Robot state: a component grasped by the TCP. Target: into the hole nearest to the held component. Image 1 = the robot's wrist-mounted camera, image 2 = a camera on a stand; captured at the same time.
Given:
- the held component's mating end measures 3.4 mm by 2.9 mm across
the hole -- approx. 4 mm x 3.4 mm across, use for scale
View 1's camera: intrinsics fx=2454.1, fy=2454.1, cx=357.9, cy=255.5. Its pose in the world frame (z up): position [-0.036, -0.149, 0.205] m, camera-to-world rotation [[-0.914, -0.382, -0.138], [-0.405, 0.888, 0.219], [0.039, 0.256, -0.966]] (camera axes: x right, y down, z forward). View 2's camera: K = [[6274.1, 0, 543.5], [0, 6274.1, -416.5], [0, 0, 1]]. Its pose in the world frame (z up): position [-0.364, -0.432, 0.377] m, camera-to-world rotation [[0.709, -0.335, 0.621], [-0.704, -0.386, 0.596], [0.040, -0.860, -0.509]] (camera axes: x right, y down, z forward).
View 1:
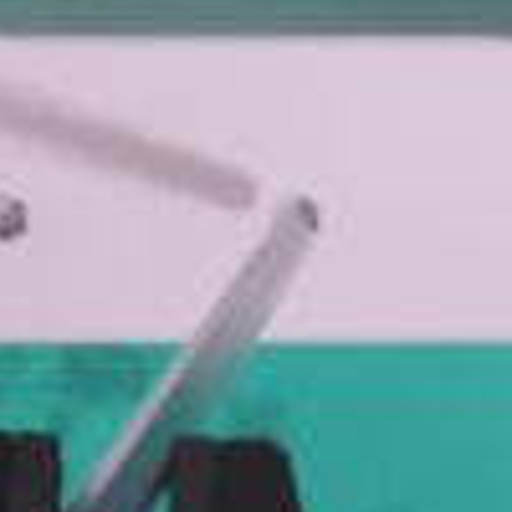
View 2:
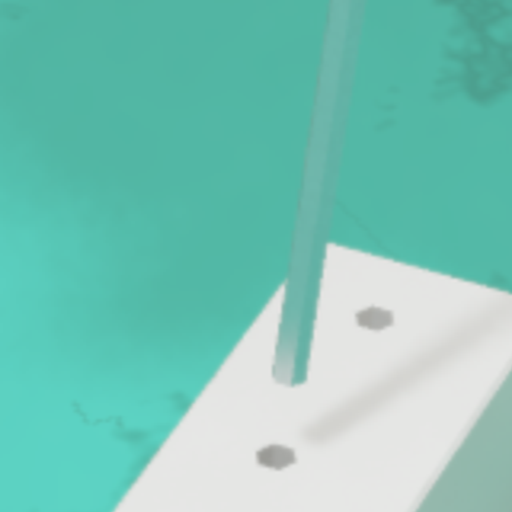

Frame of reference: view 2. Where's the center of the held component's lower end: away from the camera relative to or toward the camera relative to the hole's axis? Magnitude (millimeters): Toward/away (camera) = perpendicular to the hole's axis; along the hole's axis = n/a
0.1 mm toward
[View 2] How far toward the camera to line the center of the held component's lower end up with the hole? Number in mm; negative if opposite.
-0.1
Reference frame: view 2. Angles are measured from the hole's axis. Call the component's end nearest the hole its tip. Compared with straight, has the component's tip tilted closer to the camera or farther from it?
Closer to the camera.
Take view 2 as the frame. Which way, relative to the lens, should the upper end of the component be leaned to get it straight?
Toward the lens
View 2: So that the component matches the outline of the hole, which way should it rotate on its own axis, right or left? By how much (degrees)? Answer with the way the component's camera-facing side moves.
Can't tell exactly from this view: somewhere between 20° left and 7° right. I'd look again from closer, or from another side.
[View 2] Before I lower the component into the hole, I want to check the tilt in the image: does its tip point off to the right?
No
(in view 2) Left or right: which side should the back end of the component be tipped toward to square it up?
Left
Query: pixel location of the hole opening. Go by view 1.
(296, 218)
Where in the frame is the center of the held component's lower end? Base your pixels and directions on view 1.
(293, 235)
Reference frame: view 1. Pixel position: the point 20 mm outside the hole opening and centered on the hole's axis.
(300, 288)
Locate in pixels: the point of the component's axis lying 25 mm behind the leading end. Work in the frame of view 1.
(245, 307)
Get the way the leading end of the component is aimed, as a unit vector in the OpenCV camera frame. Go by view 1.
[0.10, -0.19, 0.98]
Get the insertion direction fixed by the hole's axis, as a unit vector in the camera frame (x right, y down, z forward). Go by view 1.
[-0.04, -0.26, 0.97]
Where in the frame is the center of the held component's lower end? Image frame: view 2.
(288, 379)
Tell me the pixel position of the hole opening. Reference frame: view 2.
(276, 456)
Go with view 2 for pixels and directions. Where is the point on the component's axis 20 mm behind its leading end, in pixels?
(318, 187)
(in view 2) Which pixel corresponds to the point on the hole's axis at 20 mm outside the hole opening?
(280, 277)
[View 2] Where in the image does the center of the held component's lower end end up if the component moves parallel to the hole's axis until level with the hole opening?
(286, 456)
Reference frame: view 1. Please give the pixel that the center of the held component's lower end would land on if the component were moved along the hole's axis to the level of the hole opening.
(292, 207)
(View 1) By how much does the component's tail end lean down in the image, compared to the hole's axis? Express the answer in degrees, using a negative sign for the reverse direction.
-4
